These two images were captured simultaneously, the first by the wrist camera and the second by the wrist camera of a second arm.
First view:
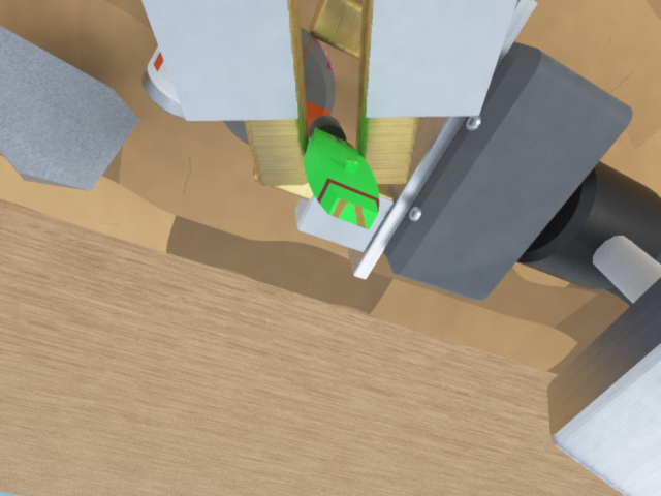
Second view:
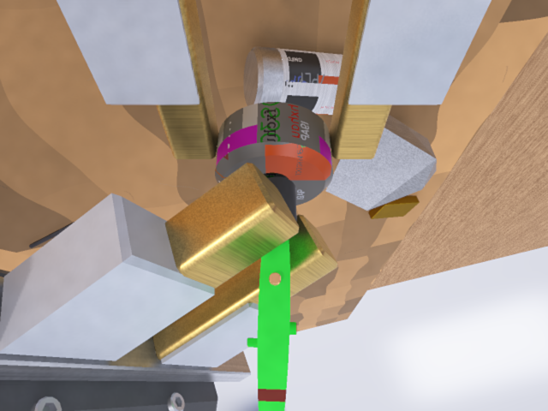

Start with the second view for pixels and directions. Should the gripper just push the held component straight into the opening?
Not yet. Swing the held component's back end 6° away from the camera, pivoting on its tip. Shift the held component 1.5 mm left and 14.9 mm away from the camera. Then slide it straight in.
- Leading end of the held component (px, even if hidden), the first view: x=325, y=131
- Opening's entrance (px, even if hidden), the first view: x=279, y=94
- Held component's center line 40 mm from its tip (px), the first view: x=345, y=192
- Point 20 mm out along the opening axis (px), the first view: x=270, y=109
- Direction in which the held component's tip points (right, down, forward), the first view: [-0.11, -0.52, 0.85]
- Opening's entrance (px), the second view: x=272, y=182
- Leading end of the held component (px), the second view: x=277, y=187
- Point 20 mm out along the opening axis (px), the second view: x=271, y=246
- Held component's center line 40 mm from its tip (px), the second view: x=272, y=371
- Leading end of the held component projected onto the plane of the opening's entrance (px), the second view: x=277, y=151
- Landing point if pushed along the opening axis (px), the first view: x=325, y=122
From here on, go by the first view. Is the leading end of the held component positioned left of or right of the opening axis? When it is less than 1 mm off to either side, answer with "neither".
Right
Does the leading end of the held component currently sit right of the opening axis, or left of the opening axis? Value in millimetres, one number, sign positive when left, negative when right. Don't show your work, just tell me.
-12.8
